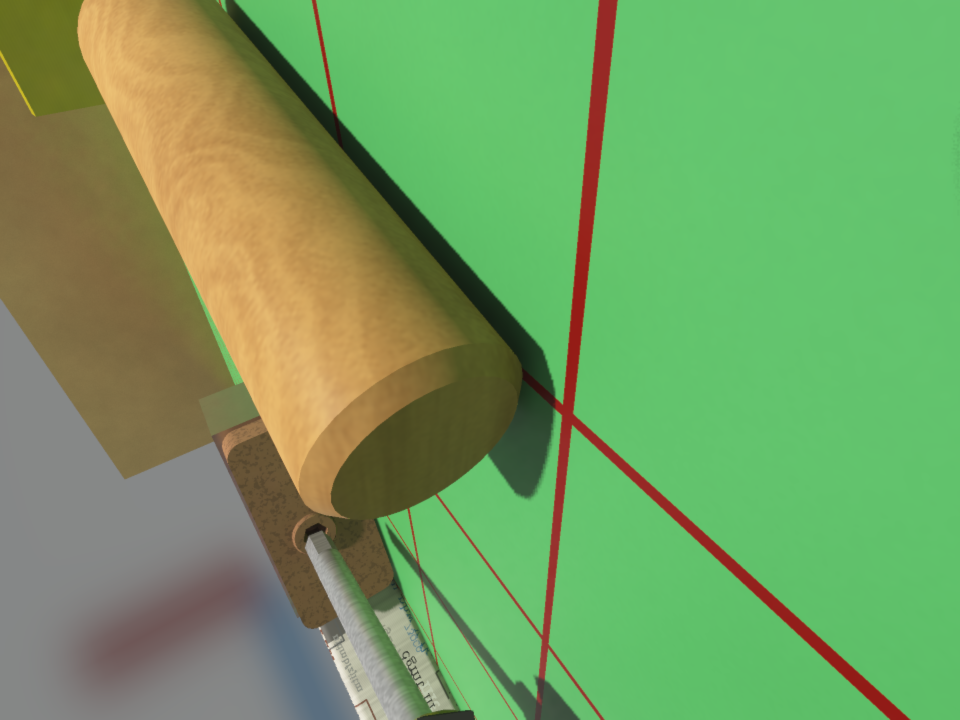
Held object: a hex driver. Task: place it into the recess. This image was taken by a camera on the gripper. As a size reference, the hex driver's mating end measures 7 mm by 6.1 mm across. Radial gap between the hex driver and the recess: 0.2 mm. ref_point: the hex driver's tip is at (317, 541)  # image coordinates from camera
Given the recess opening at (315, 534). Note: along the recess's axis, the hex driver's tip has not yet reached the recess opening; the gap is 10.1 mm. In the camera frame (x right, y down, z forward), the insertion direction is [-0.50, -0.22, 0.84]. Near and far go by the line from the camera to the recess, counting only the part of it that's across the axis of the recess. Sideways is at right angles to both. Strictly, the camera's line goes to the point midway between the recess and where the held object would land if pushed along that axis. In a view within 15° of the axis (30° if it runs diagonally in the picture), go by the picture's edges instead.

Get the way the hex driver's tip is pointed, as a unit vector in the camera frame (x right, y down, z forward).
[-0.50, -0.23, 0.84]
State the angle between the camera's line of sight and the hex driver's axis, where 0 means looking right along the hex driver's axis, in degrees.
33.6°
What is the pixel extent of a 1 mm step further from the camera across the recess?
3.0
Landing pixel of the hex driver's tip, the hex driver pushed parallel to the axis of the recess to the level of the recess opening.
(307, 524)
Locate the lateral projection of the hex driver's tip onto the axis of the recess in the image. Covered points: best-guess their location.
(325, 552)
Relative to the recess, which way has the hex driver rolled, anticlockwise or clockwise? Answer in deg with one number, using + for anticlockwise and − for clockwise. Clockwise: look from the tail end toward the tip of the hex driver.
-6.7
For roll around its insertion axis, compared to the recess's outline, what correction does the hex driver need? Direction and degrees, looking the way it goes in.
Counterclockwise 6.7°
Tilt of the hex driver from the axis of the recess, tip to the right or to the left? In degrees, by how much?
Right, 0.7°
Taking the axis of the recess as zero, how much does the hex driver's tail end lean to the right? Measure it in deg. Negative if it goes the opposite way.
-0.7
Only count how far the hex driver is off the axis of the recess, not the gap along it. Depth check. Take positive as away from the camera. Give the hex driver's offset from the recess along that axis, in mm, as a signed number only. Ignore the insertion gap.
-4
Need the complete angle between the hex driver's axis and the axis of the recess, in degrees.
0.8°
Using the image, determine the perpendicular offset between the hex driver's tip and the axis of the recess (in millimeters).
4 mm
